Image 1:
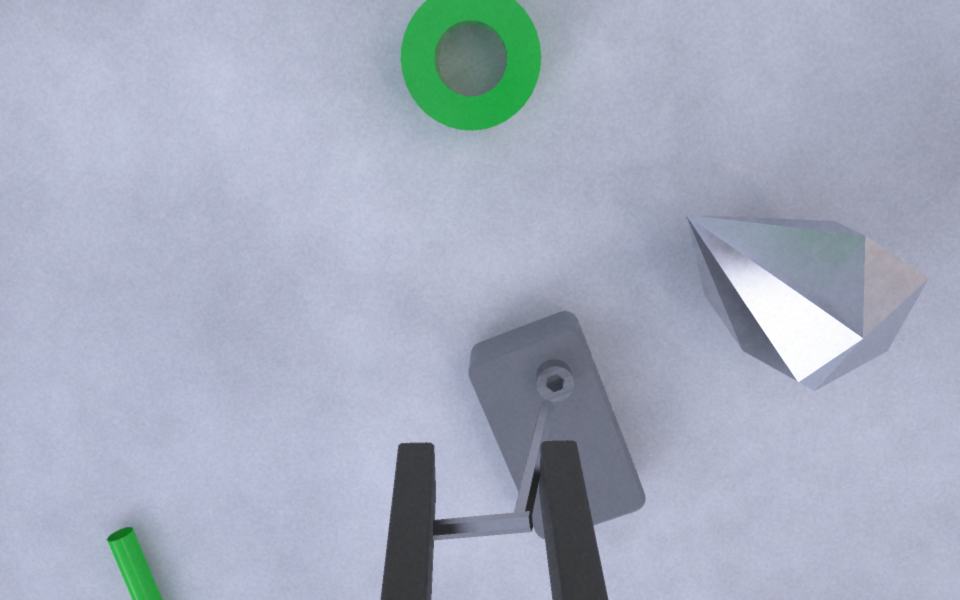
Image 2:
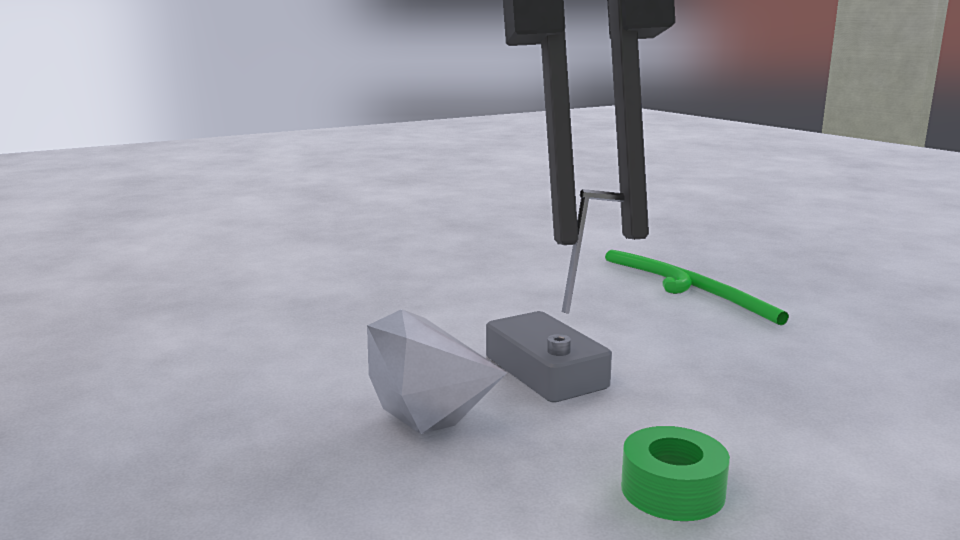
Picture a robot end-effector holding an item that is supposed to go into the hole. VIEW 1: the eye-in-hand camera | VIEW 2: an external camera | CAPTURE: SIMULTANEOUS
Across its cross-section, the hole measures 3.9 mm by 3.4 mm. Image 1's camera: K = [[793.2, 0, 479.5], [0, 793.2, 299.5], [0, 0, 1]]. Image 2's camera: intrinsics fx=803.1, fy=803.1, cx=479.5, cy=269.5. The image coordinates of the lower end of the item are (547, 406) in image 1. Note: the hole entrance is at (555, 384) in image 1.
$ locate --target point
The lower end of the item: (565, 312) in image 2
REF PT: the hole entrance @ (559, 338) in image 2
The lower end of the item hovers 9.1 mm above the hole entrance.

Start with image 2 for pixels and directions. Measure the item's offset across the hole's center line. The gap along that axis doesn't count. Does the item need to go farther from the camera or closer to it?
Closer to the camera, by 1.8 mm.
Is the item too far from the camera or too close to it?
Too far from the camera, by 1.8 mm.
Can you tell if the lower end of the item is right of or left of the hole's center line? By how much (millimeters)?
1.9 mm right
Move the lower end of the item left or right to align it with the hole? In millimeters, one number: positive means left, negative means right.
+1.9
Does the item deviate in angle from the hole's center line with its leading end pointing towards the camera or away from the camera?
Towards
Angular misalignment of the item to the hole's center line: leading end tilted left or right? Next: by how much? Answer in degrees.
8° left
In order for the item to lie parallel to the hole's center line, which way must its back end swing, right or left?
Left
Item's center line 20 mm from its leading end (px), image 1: (536, 455)
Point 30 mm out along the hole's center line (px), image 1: (566, 444)
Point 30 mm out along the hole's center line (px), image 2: (561, 255)
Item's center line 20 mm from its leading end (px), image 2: (575, 255)
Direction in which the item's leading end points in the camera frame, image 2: [-0.14, 0.96, 0.23]
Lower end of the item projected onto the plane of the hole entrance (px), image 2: (564, 336)
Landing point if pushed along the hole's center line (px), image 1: (544, 389)
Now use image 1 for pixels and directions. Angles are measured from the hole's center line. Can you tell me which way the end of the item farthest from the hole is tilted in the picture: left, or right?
Left
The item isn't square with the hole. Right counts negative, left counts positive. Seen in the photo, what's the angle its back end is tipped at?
9°
